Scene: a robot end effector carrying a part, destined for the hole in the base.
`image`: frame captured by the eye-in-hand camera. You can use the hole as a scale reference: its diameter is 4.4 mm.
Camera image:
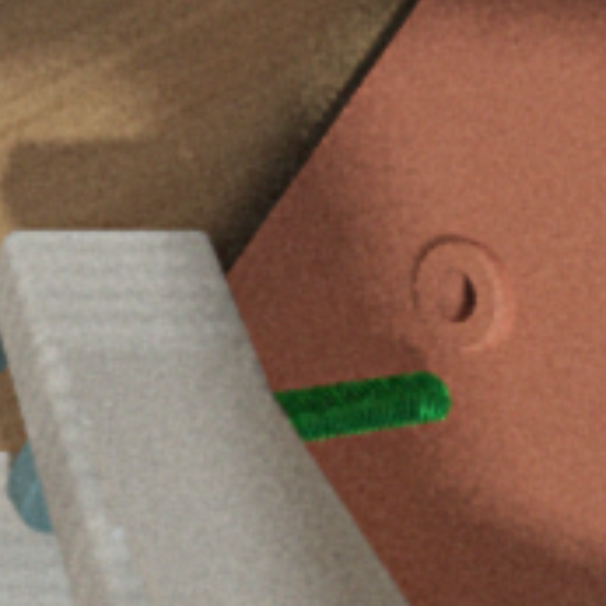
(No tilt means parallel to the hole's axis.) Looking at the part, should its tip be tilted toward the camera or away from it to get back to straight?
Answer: toward

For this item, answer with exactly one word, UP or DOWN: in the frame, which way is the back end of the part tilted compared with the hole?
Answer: DOWN

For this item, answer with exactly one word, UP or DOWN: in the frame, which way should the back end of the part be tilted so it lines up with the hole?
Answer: UP

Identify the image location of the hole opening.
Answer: [454, 295]

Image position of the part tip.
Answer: [431, 395]

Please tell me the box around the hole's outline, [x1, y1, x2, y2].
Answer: [433, 267, 476, 323]

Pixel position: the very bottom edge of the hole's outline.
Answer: [458, 323]

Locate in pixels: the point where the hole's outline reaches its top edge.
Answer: [450, 267]

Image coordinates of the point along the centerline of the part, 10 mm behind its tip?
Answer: [340, 409]

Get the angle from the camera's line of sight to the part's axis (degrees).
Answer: 40

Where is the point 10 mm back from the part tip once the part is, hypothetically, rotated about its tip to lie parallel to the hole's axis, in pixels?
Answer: [328, 396]

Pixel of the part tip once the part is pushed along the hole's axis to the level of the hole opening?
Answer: [467, 395]
